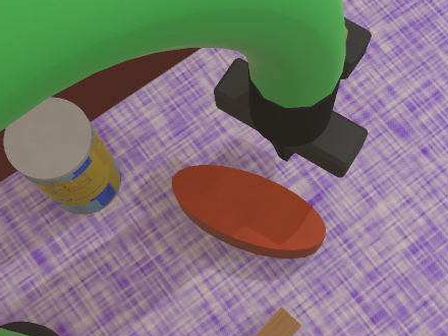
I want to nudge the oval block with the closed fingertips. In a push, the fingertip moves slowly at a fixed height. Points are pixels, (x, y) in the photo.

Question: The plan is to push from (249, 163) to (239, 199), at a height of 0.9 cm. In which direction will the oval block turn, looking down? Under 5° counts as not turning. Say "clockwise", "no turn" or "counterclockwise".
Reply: counterclockwise
